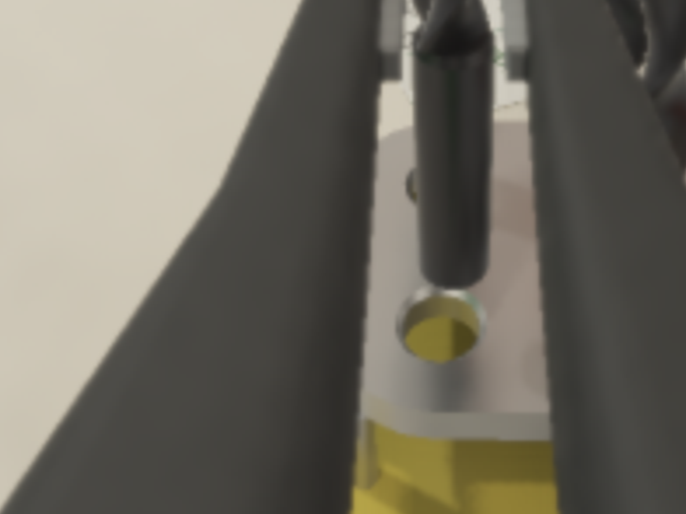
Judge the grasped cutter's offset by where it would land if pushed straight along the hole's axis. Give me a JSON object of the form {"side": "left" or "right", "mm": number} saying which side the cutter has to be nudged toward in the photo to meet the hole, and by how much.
{"side": "left", "mm": 2.1}
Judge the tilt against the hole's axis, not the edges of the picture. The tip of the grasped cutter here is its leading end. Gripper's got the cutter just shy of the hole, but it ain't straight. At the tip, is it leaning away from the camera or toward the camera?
Away
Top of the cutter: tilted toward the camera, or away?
Toward
